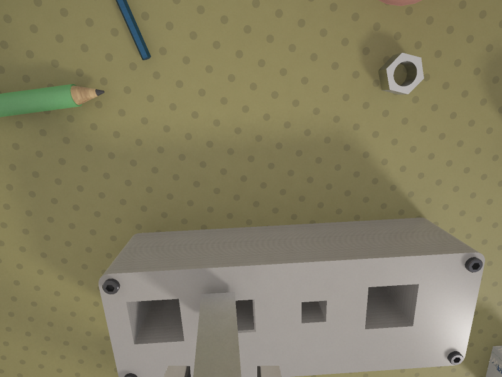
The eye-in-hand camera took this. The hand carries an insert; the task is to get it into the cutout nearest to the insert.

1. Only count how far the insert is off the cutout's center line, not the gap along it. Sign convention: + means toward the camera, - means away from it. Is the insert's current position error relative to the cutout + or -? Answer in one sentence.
The error is +.
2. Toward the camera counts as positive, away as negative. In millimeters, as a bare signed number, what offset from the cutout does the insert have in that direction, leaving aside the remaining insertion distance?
7
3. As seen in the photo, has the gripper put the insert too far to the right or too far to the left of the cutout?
It has put it too far to the left.
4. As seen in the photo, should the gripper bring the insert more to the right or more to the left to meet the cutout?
It should bring it more to the right.
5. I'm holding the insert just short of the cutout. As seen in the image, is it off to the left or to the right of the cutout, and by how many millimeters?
To the left, 8 mm
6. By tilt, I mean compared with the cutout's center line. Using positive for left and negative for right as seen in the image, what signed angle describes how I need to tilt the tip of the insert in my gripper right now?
-3°
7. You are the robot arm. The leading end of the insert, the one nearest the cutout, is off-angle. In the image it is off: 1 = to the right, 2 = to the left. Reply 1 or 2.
2
